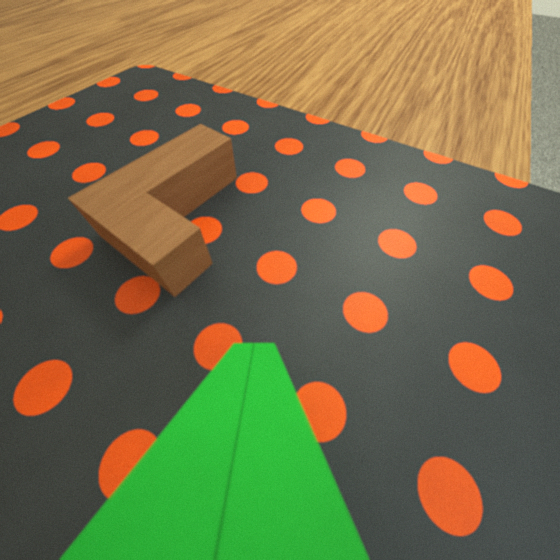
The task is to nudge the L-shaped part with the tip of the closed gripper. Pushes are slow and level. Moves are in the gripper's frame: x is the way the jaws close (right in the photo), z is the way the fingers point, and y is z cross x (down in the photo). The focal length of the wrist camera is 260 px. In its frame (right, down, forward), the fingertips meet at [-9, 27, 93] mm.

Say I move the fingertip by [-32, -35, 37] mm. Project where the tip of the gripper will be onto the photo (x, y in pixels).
[189, 243]

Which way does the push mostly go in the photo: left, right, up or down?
up

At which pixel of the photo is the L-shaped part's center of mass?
[165, 202]

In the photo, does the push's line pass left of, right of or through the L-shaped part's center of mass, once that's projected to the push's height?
Through it

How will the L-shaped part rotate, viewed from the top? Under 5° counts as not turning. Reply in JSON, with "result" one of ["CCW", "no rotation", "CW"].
{"result": "no rotation"}
